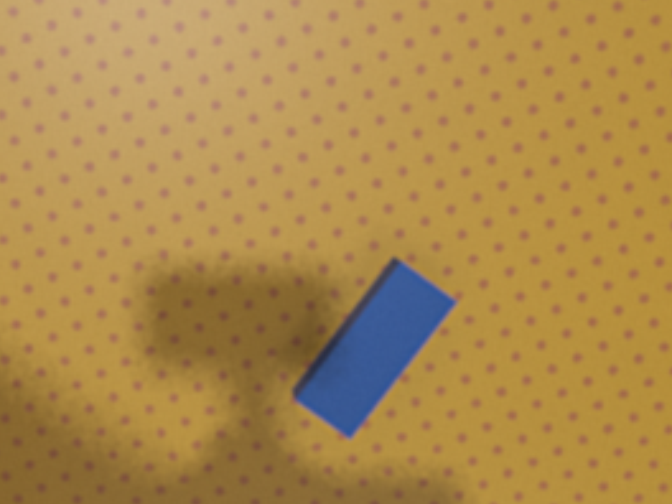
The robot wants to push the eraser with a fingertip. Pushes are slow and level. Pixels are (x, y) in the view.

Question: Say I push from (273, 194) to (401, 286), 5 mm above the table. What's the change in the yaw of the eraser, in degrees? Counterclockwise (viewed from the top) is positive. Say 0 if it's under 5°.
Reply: -32
